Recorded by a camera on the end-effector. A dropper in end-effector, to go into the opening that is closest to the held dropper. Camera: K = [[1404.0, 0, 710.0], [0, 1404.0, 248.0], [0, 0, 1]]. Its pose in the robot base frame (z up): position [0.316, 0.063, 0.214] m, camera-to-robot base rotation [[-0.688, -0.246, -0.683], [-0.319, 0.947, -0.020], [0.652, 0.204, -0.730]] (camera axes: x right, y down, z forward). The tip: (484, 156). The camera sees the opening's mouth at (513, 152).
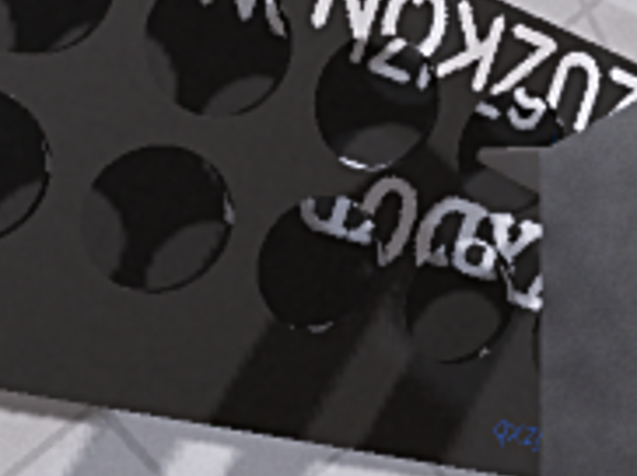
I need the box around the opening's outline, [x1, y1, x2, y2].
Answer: [457, 88, 565, 214]
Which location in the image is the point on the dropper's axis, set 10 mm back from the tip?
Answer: (517, 163)
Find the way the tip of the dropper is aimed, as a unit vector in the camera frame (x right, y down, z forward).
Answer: [-0.59, -0.16, 0.79]
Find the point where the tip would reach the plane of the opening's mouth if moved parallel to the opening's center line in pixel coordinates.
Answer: (483, 155)
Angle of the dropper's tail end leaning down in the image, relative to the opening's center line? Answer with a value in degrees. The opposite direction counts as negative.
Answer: -2
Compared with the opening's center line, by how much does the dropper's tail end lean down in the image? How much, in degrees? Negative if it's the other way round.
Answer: -2
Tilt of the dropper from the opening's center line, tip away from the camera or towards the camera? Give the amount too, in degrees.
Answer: 5° away
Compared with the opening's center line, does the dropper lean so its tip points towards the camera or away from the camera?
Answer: away
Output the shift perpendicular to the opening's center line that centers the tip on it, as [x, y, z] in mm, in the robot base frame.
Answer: [-4.6, -2.0, 0.0]
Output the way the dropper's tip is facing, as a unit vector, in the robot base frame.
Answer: [-0.09, 0.02, -1.00]
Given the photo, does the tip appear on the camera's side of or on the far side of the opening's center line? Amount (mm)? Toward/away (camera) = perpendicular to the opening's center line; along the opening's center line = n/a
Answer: 4.8 mm to the camera's side
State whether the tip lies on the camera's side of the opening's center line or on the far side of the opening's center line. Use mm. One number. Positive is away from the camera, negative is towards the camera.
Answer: -4.8
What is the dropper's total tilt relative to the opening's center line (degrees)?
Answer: 5
